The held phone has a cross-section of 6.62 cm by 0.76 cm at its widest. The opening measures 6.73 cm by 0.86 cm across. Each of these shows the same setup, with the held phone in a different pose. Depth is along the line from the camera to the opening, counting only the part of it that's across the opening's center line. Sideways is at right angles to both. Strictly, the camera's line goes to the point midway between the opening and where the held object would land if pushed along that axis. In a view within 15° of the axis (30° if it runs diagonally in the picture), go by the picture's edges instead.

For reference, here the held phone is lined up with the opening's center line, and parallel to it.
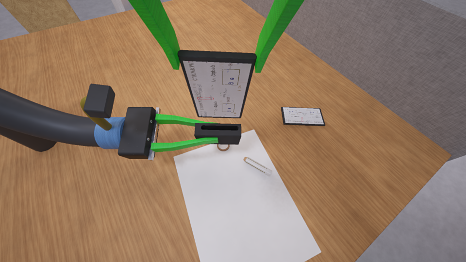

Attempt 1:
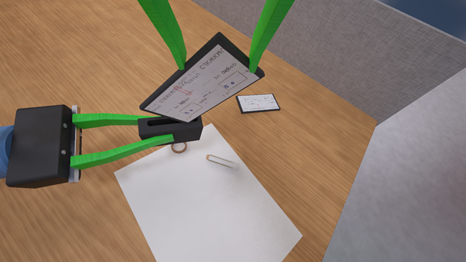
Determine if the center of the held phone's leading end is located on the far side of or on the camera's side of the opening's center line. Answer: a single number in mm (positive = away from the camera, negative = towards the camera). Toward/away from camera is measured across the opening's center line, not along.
-1.0

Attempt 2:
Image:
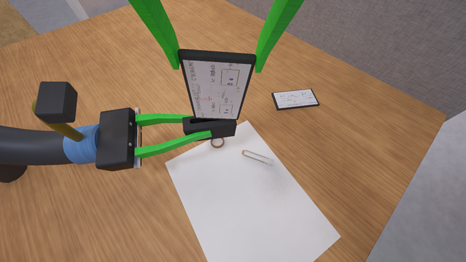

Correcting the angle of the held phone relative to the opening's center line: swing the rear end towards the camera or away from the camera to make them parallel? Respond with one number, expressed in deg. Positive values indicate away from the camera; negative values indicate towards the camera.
0

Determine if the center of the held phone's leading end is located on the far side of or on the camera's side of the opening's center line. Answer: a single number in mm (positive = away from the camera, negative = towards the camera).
-4.3

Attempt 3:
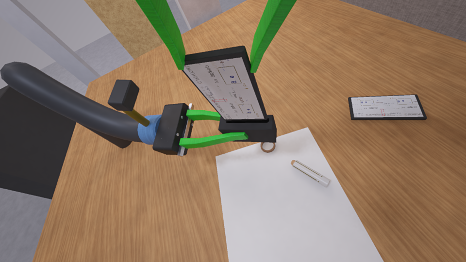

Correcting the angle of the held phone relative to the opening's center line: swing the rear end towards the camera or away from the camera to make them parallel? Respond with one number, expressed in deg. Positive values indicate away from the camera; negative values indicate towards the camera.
0

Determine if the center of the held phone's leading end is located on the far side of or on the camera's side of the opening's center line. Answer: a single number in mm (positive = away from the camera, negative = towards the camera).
+0.2

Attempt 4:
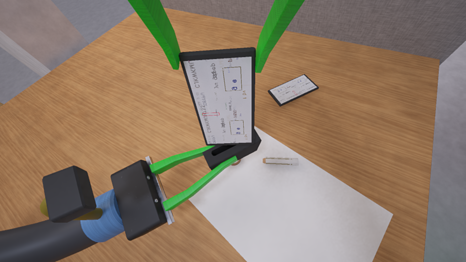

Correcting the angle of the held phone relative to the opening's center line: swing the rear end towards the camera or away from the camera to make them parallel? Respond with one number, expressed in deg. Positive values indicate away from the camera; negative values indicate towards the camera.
-22

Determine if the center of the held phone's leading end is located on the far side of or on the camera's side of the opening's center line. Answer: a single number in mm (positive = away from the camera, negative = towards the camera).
-2.1

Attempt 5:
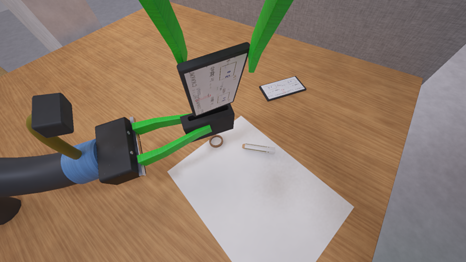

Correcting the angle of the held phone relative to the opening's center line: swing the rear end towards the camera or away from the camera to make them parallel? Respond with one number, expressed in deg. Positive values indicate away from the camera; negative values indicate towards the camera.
+11

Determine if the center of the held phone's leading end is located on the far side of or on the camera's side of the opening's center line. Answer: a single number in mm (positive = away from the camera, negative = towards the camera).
+1.2

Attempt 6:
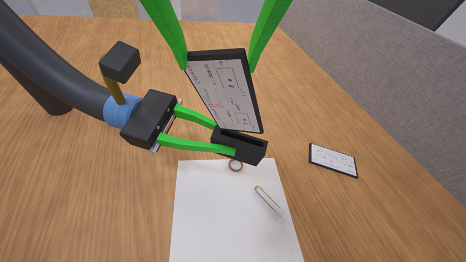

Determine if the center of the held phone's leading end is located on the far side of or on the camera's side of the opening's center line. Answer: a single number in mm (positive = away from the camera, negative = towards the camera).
+4.9

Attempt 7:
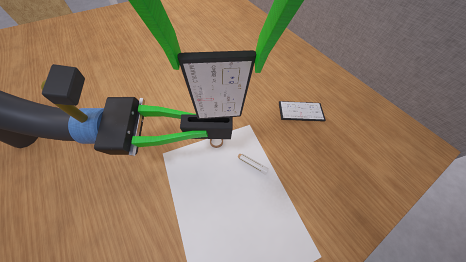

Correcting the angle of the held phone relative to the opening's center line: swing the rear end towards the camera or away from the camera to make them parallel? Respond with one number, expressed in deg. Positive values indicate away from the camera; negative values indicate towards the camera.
0

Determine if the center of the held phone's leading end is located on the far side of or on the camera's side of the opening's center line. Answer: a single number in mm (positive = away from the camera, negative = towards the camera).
-3.7
